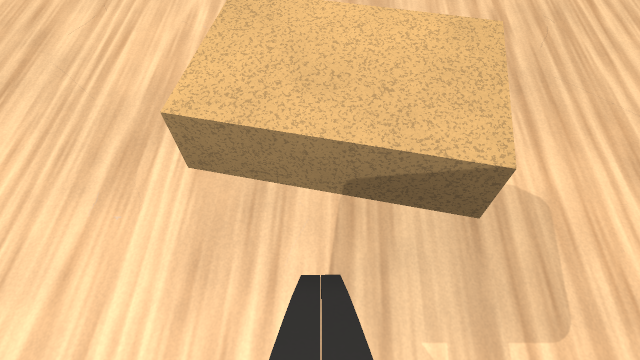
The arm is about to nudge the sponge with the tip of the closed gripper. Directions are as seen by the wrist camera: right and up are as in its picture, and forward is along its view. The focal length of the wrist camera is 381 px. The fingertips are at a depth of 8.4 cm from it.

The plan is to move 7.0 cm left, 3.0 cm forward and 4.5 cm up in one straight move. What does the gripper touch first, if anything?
Nothing

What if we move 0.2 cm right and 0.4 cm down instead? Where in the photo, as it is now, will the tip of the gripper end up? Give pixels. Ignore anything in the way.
(330, 301)

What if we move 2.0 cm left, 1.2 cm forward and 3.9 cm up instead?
(240, 116)

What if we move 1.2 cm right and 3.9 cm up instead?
(374, 109)
